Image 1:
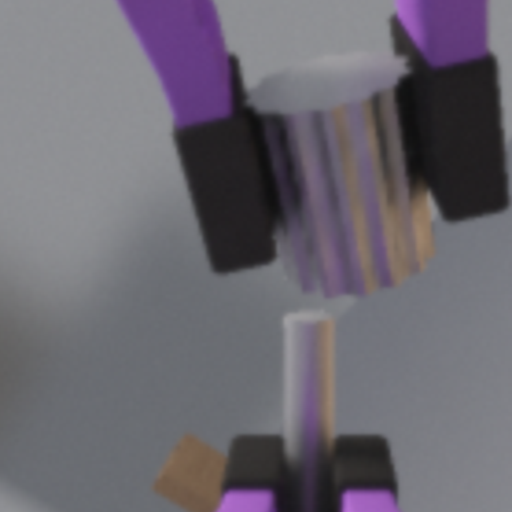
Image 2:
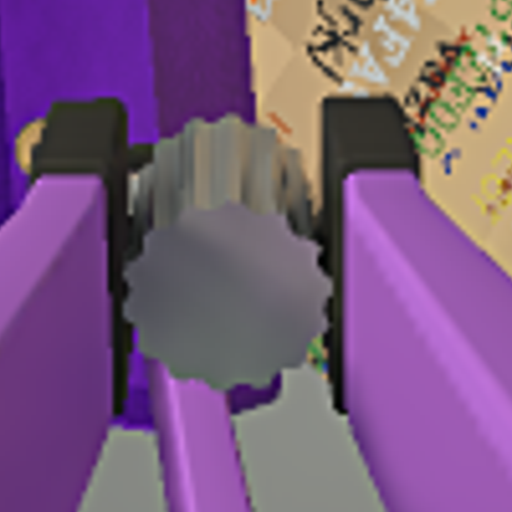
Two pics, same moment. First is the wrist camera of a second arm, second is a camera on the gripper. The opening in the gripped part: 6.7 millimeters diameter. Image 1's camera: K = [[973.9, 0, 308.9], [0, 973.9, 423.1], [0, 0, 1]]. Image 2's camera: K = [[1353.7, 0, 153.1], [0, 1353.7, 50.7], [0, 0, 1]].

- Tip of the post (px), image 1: (309, 316)
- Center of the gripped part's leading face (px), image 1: (359, 258)
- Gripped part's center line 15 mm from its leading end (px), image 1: (338, 147)
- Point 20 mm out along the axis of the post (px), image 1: (309, 155)
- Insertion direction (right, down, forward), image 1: [0.00, 0.95, 0.31]
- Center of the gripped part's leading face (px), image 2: (224, 199)
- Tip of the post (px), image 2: (155, 213)
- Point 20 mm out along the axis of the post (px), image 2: (189, 232)
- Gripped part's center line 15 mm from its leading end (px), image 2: (225, 260)
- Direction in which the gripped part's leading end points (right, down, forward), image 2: [0.04, -0.29, 0.95]
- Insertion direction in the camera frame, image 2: [-0.17, 0.02, 0.99]
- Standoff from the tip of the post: 7.1 mm
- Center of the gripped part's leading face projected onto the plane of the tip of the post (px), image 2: (211, 194)
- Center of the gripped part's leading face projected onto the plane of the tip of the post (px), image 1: (358, 313)
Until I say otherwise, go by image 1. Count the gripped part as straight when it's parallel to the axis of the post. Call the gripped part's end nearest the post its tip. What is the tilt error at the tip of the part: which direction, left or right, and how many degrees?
Right, 11.0°
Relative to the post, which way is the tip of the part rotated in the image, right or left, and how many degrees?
Right, 11.0 degrees
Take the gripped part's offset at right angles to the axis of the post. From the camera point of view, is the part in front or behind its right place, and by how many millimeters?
Behind, 2.2 mm
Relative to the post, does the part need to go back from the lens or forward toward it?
Forward toward the lens, 2.2 mm.
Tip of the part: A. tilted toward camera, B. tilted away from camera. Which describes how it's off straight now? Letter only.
B
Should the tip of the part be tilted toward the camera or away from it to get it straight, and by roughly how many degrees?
Toward the camera, 19.0°
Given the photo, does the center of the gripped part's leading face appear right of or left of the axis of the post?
Right
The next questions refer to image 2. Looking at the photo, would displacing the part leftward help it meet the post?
Yes
